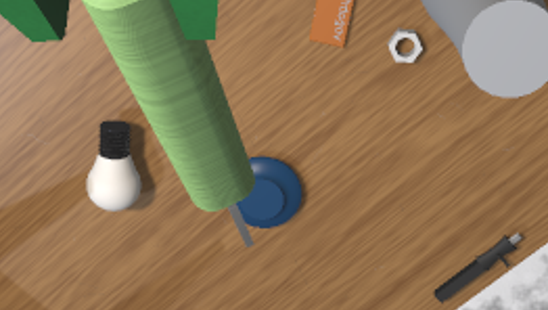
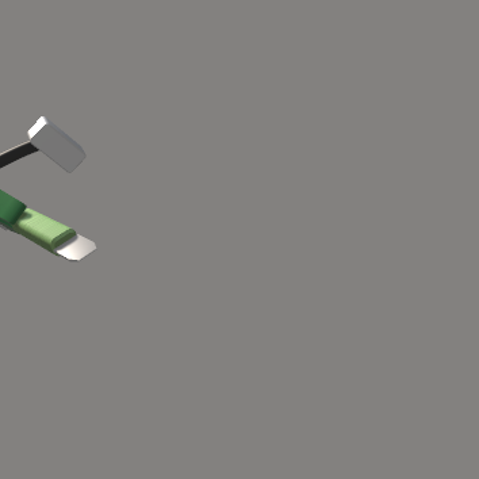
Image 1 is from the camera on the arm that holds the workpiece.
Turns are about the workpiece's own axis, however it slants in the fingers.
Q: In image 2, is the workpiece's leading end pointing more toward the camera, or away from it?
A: toward

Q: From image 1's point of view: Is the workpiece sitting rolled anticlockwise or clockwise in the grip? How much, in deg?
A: anticlockwise, 27°
